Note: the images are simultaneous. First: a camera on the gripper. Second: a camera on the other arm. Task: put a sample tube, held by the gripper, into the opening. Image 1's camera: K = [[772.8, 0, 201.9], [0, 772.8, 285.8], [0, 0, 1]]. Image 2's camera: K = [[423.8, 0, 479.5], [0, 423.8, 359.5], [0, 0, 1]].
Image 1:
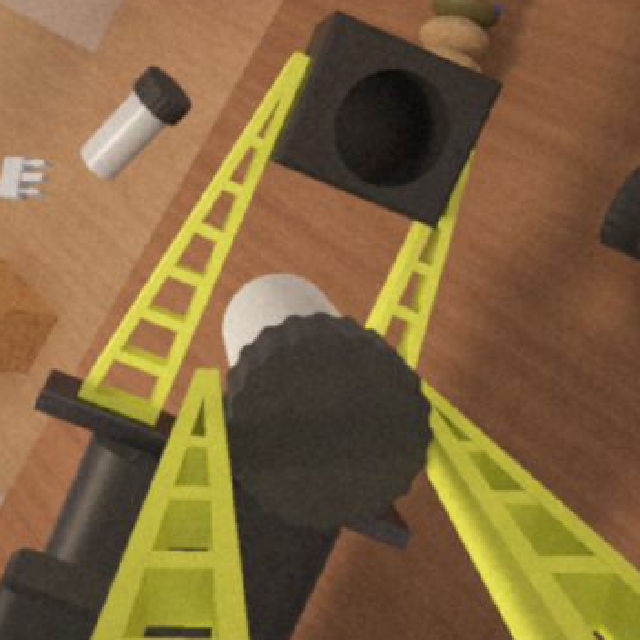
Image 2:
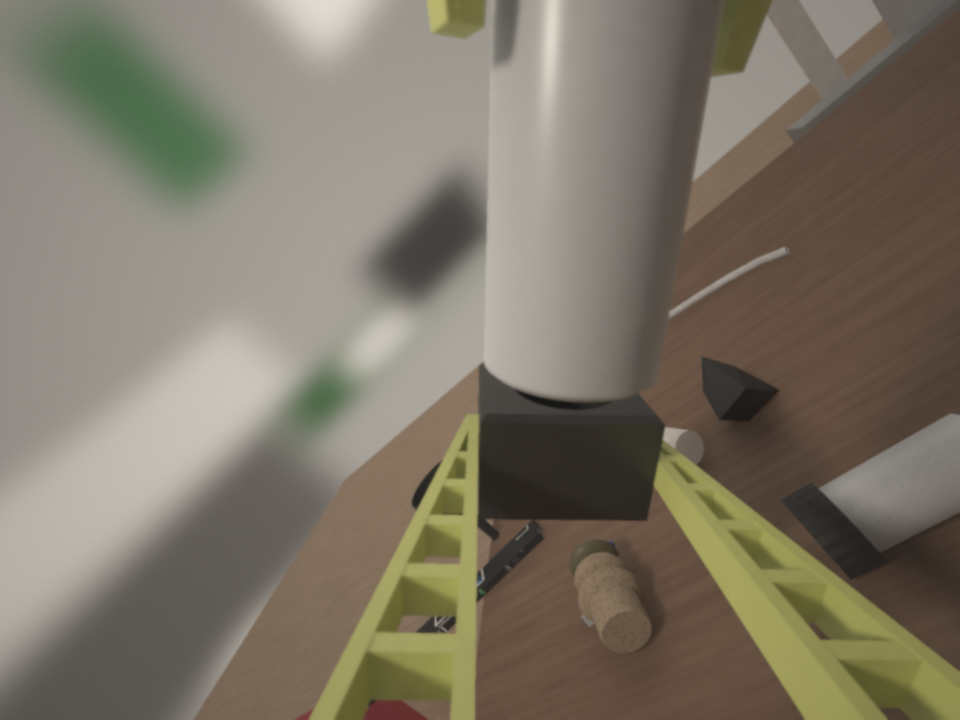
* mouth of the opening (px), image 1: [391, 128]
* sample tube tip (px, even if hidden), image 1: [278, 326]
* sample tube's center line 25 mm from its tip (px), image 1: [294, 360]
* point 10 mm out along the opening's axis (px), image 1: [403, 129]
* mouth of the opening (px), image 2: [563, 386]
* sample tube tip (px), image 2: [567, 369]
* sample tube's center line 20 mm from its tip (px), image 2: [581, 225]
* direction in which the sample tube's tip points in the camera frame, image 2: [-0.02, 0.94, 0.34]
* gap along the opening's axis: 25.1 mm
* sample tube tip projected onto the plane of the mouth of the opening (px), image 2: [553, 509]
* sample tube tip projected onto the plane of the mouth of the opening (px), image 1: [265, 300]
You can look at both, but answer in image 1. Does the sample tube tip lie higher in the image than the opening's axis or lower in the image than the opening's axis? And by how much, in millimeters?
42.6 mm lower
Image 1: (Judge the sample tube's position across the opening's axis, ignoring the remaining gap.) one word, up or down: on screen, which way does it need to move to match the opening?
up
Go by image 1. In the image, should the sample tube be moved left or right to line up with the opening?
Right
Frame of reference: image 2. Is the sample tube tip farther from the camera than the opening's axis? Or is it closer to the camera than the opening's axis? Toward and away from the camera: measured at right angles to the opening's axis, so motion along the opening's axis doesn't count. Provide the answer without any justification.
closer
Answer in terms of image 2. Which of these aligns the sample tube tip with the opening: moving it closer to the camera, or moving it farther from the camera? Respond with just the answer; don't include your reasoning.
farther
